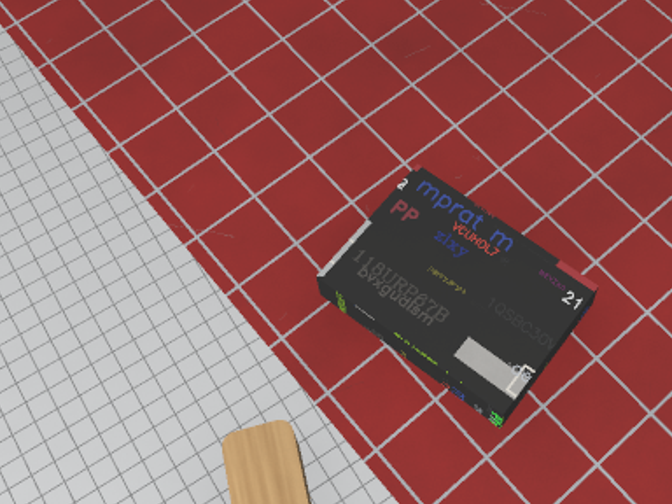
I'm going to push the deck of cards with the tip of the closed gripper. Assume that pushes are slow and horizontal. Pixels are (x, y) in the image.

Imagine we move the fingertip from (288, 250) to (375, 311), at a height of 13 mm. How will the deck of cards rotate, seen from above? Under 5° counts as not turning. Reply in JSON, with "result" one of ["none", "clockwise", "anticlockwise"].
{"result": "anticlockwise"}
